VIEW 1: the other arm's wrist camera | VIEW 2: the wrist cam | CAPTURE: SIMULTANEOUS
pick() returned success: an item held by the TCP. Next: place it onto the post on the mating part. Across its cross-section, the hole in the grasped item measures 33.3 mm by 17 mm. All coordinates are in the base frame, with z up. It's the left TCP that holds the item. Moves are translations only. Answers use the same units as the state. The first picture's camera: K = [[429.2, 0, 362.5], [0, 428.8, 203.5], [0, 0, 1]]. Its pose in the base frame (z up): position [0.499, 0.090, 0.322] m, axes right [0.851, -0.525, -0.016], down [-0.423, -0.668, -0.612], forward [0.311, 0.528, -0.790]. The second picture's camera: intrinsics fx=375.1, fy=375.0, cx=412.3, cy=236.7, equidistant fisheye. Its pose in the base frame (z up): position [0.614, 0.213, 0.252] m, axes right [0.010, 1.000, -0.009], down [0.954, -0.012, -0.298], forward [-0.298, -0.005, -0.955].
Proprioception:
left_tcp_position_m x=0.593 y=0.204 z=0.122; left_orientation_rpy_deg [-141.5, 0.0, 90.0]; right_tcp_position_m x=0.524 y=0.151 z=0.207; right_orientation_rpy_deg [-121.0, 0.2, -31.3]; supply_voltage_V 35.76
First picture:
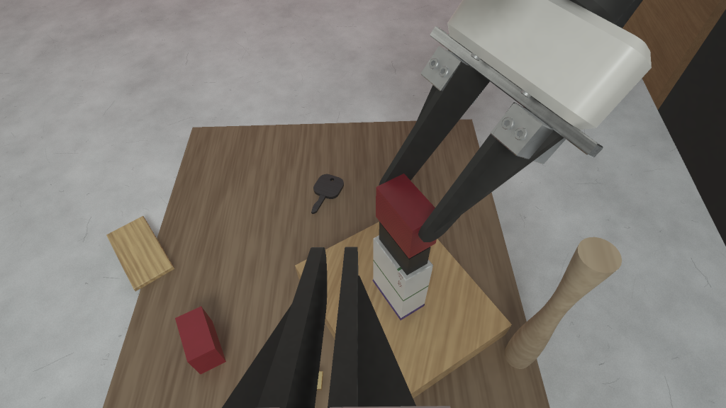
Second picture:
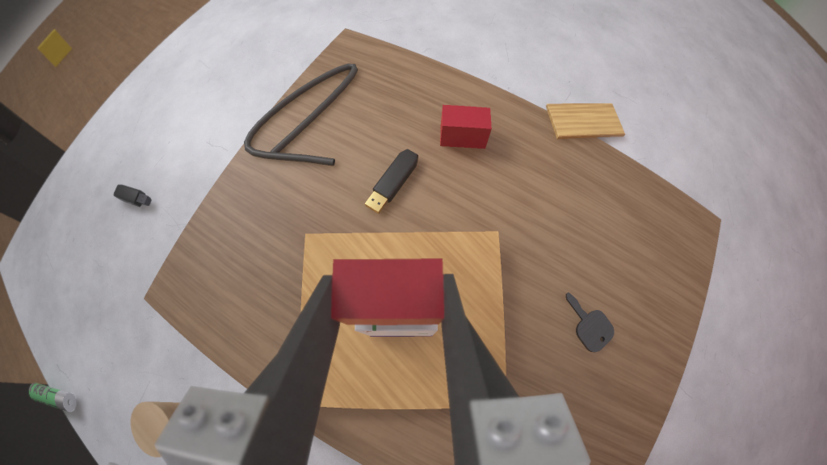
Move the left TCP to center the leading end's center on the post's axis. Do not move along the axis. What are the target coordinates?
x=0.593 y=0.204 z=0.122
